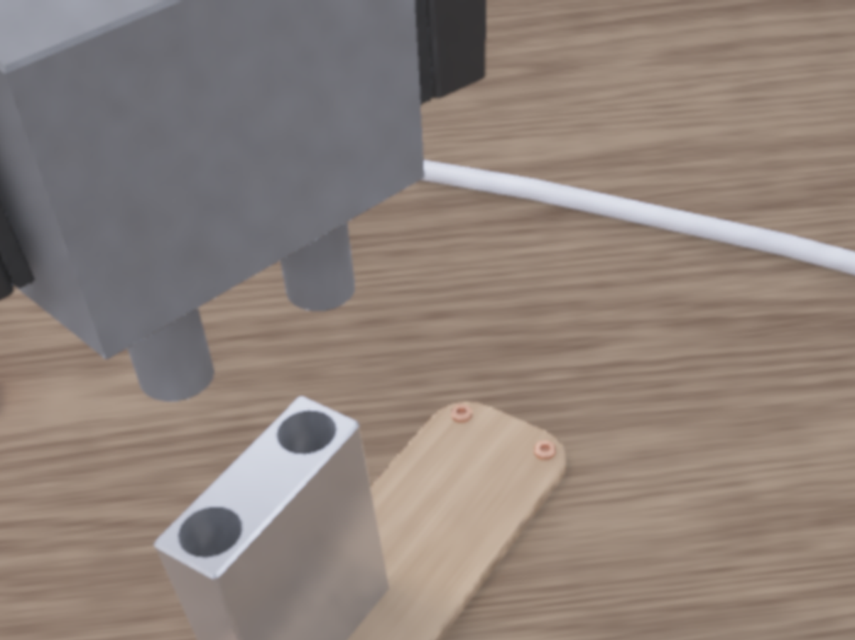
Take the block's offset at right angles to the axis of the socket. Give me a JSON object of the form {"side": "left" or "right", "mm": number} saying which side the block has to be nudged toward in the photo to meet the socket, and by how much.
{"side": "left", "mm": 4.4}

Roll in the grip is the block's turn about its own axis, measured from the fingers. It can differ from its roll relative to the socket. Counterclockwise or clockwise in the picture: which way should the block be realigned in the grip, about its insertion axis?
clockwise

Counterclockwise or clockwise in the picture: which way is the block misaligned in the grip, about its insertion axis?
counterclockwise

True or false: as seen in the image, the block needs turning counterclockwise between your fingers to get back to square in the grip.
False

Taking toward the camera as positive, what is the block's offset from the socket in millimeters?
5.6 mm

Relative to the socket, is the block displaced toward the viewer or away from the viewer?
Toward the viewer

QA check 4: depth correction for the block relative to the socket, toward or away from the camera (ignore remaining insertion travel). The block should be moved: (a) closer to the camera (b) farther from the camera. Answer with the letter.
b

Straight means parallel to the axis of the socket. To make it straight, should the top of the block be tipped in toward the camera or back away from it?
It should be tipped 2 degrees in toward the camera.

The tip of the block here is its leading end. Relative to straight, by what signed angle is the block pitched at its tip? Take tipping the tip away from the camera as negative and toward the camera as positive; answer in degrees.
+2°

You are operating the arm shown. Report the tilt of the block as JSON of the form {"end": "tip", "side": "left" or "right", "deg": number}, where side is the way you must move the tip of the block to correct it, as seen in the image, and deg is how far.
{"end": "tip", "side": "right", "deg": 2}

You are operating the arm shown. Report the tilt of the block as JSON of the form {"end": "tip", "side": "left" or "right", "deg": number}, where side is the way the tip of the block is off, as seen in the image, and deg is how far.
{"end": "tip", "side": "left", "deg": 2}

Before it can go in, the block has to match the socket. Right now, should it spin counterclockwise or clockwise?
counterclockwise

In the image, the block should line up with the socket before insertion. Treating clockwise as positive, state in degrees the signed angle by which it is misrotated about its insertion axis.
+11°
